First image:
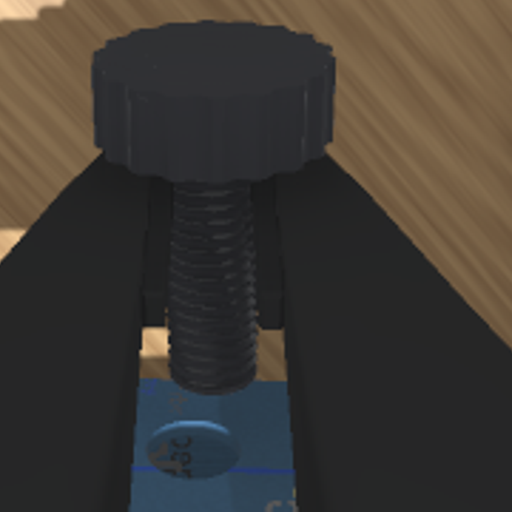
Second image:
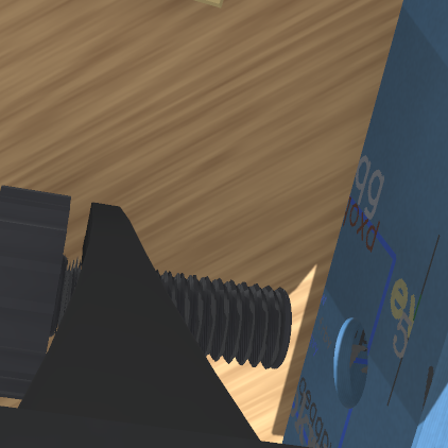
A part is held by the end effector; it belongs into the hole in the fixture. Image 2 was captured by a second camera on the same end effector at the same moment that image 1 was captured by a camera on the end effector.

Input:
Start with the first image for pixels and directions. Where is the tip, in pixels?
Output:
(212, 372)
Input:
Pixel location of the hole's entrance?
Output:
(193, 449)
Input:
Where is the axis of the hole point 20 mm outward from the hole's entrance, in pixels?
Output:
(192, 323)
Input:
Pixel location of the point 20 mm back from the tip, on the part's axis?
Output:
(212, 238)
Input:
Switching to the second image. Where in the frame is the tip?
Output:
(280, 328)
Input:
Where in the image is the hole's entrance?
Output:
(350, 362)
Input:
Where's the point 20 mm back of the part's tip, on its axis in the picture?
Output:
(148, 309)
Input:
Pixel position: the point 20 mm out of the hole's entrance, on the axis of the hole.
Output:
(219, 344)
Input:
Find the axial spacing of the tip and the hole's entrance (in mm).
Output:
11
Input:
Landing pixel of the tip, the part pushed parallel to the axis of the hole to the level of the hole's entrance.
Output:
(349, 338)
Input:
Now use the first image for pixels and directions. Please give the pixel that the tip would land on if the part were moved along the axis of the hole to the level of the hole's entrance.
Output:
(212, 439)
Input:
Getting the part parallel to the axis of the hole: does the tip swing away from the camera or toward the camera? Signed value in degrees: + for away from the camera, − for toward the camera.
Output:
1
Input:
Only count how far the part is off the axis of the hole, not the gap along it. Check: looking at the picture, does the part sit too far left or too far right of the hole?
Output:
Too far right
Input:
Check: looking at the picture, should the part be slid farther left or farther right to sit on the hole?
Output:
Farther left
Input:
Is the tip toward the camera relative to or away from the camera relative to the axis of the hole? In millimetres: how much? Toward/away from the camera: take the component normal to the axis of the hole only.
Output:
2 mm away
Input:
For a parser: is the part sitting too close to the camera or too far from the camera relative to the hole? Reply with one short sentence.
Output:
It is too far from the camera.
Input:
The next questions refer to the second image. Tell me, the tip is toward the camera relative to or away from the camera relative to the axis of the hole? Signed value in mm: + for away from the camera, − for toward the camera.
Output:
1
